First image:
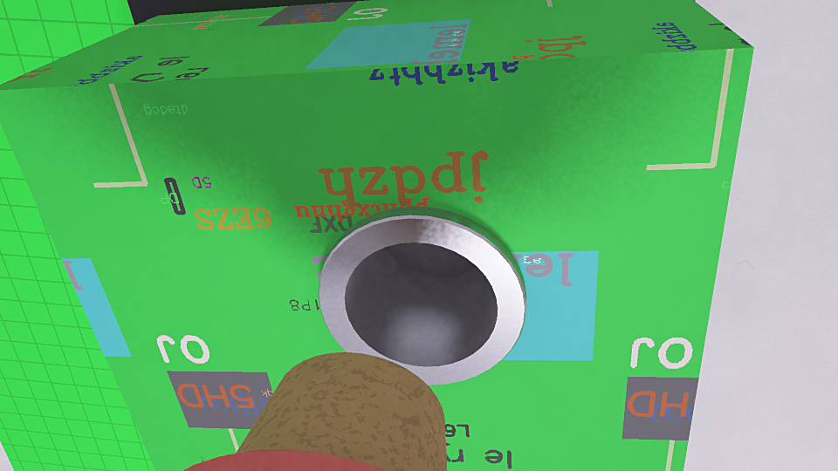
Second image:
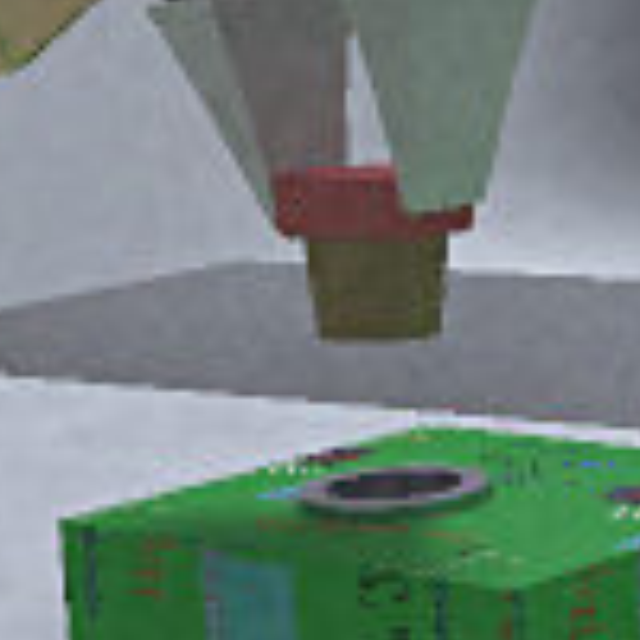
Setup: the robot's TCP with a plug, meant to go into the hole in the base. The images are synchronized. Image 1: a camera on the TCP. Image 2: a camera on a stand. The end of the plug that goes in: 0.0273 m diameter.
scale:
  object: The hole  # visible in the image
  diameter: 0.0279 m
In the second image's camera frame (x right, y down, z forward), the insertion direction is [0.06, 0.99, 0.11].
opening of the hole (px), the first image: [420, 308]
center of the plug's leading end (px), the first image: [359, 415]
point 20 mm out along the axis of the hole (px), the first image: [404, 387]
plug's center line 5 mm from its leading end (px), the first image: [351, 445]
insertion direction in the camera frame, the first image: [0.11, -0.51, 0.85]
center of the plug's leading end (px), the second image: [379, 334]
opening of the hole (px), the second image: [394, 484]
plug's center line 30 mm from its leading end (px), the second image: [374, 179]
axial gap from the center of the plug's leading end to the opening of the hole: 31 mm
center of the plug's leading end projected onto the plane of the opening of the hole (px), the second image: [390, 491]
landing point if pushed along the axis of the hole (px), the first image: [395, 285]
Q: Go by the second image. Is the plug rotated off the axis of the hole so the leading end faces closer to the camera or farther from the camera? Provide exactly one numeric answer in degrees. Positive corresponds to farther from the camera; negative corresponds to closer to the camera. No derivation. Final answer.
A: -2
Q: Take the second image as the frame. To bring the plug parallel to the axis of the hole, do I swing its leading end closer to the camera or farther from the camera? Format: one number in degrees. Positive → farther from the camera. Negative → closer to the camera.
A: 2
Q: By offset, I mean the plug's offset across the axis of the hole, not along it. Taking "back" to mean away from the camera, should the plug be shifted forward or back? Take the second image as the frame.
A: back
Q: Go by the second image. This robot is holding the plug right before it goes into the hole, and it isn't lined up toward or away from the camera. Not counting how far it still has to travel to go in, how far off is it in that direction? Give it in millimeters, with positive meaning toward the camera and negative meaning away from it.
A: +6 mm
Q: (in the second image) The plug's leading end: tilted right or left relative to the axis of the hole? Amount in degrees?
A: left, 2°
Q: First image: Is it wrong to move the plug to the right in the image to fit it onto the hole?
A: No
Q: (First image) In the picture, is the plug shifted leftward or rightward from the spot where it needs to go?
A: It's shifted leftward.
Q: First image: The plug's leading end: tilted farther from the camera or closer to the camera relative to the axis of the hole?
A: closer
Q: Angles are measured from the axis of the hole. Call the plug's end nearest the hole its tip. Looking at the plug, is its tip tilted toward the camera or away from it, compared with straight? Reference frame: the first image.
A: toward
